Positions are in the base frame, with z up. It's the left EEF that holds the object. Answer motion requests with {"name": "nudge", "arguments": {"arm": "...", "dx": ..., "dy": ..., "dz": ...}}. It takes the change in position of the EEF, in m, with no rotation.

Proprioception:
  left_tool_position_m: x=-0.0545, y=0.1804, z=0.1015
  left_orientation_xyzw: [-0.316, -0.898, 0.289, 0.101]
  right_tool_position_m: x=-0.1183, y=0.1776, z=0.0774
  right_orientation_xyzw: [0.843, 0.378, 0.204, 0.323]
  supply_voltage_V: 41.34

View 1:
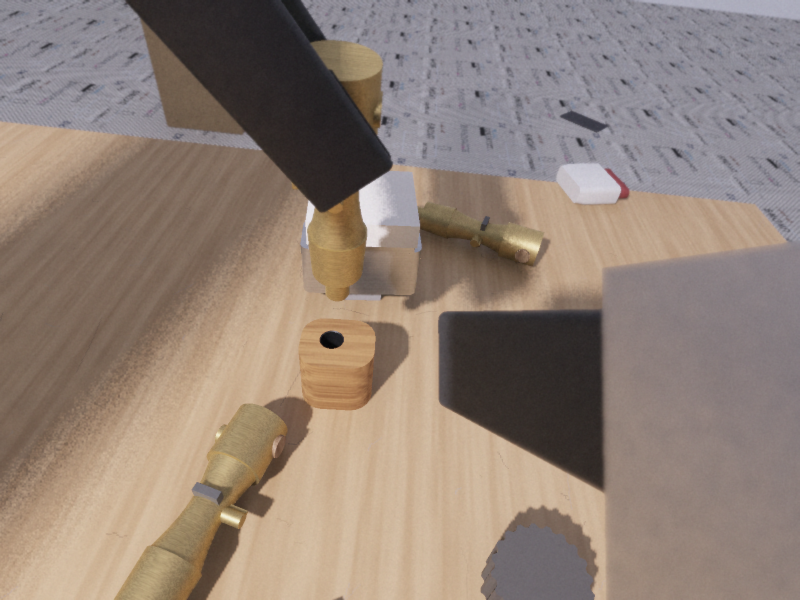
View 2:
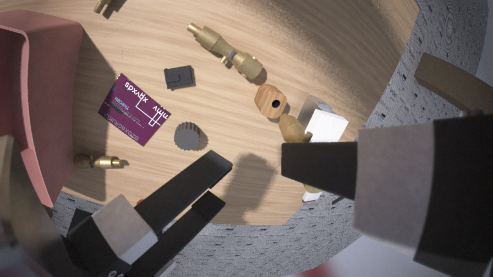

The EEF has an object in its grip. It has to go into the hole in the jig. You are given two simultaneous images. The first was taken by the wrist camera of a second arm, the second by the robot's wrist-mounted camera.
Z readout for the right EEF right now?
0.0774 m

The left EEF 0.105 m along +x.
{"name": "nudge", "arguments": {"arm": "left", "dx": 0.1050, "dy": 0.0000, "dz": 0.0000}}
